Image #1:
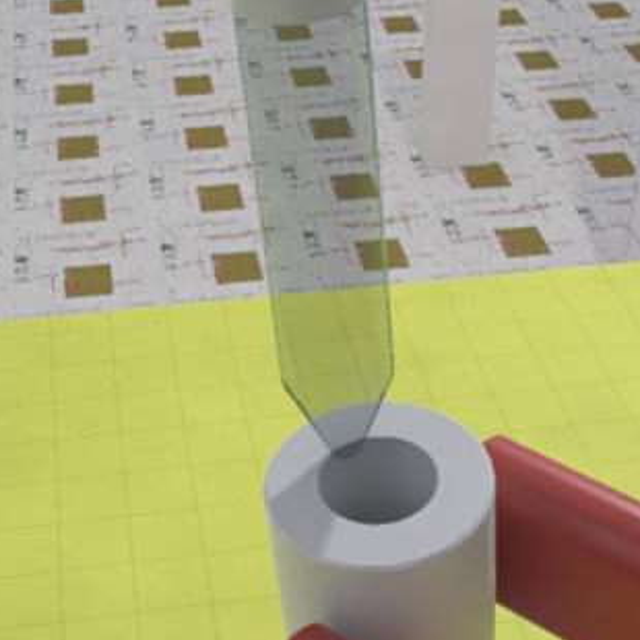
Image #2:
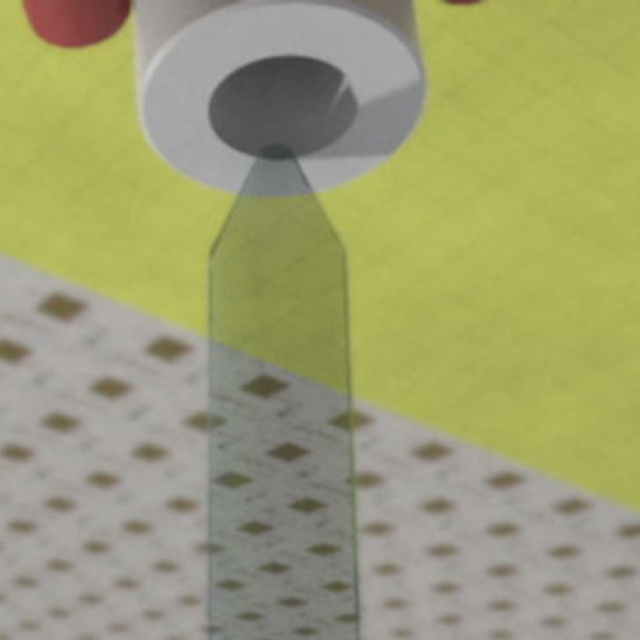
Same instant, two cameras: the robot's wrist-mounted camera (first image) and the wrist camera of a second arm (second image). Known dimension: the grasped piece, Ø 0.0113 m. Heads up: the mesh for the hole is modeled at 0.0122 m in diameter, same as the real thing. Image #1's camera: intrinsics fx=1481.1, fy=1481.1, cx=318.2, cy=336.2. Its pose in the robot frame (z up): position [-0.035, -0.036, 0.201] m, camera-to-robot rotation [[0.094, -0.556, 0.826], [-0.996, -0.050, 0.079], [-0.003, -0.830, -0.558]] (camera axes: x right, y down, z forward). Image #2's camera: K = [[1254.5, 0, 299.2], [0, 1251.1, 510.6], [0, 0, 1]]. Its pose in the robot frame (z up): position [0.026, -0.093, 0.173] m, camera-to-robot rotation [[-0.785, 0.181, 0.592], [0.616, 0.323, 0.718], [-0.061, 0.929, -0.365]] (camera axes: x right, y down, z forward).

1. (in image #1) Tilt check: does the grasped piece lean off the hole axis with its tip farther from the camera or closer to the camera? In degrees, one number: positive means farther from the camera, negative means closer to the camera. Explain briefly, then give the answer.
If it were straight, the grasped piece would be seen about 44° from end-on
It's seen about 50° from end-on
Its rear end leans 50 - 44 = 6° farther from the camera, so its tip points closer to the camera
=> -6
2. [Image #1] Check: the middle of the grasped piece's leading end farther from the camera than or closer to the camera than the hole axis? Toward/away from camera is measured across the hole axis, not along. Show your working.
Image #1: tip at (345, 450), hole at (377, 479)
Image #2: tip at (275, 154), hole at (283, 110)
Let g be the gap along the axis, d the offset away from image #1's camera, and s the offset to the right in image #1
s ≈ -3.0 mm
In image #1 it looks 3.2 mm out along the axis: 0.69 g + 0.73 d + 0.01 s = 3.2
In image #2 it looks -1.0 mm across the axis (right is positive): -0.74 d - 0.68 s = -1.0
Solving: g = 0.3 mm, d = 4.1 mm
=> Farther
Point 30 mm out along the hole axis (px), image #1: (357, 243)
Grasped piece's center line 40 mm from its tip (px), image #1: (309, 100)
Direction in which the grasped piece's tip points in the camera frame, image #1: [0.09, 0.81, 0.58]
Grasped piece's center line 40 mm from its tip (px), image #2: (283, 613)
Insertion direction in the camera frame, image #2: [-0.09, -0.92, 0.39]
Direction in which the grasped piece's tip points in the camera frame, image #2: [-0.02, -0.95, 0.33]
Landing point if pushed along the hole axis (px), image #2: (275, 151)
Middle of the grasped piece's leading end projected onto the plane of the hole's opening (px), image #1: (346, 452)
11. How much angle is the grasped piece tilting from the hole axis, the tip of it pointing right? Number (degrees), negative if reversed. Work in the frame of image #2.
4
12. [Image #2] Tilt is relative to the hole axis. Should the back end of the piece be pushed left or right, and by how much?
Right, 4°
